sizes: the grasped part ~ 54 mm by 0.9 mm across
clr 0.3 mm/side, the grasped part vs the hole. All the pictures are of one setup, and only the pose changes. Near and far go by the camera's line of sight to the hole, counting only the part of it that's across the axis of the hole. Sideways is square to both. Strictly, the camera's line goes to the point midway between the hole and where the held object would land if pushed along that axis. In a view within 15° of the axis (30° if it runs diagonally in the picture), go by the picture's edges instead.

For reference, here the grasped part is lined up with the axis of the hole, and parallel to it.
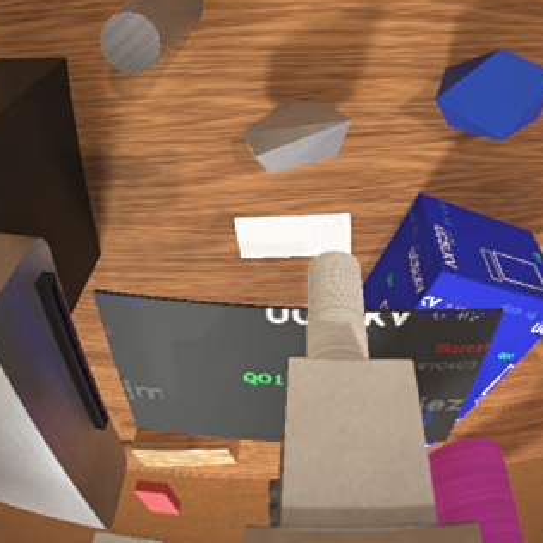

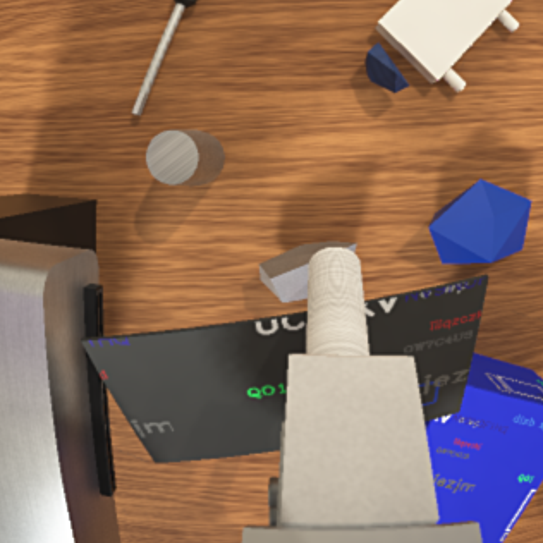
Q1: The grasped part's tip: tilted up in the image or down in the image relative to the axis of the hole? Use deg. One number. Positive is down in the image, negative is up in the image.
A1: +12
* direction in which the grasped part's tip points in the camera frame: [-0.98, 0.14, -0.10]

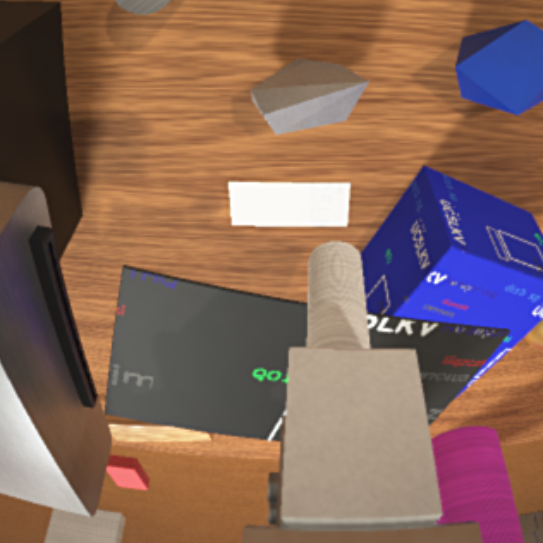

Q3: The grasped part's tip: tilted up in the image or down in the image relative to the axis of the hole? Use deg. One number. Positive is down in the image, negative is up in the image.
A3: -4
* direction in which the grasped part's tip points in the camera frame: [-0.94, -0.24, -0.24]

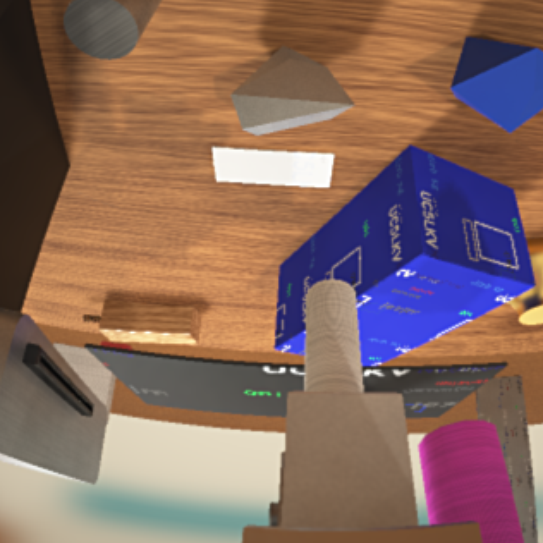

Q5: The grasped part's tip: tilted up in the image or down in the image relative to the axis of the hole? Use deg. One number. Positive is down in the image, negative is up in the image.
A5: +1
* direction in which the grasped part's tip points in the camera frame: [-1.00, -0.05, -0.01]

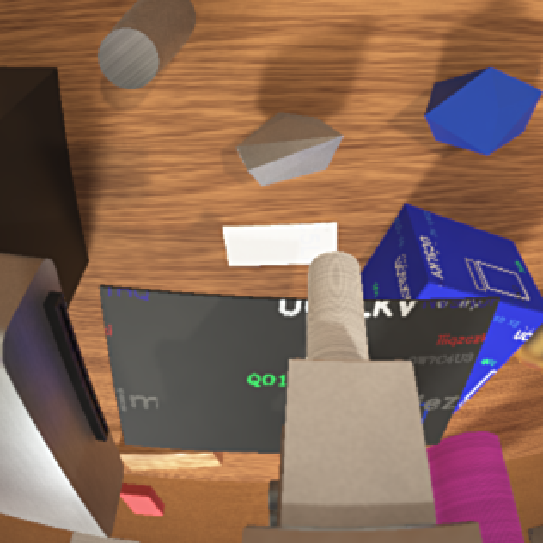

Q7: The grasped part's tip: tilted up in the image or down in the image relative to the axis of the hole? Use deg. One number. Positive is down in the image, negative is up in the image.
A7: +1
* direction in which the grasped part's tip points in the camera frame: [-0.99, -0.07, -0.14]

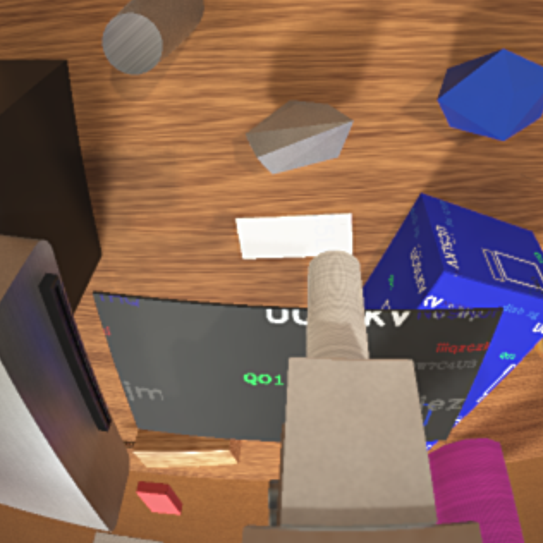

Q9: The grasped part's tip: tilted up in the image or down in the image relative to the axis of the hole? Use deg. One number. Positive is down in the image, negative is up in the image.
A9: 0
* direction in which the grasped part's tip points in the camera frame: [-1.00, -0.04, -0.02]

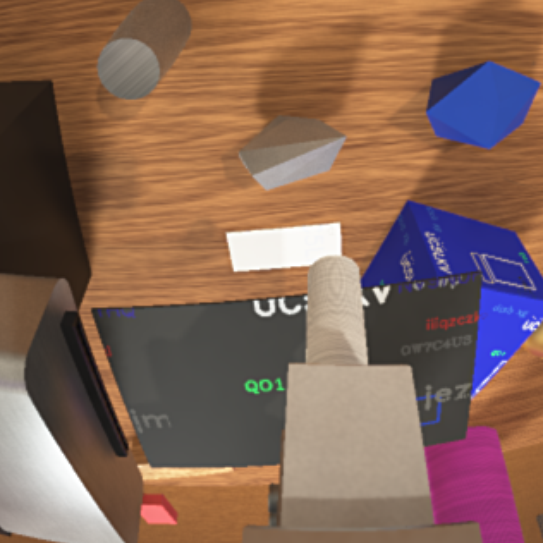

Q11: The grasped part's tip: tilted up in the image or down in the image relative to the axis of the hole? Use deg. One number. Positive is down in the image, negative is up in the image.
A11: +4
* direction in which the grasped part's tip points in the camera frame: [-0.99, 0.10, -0.03]
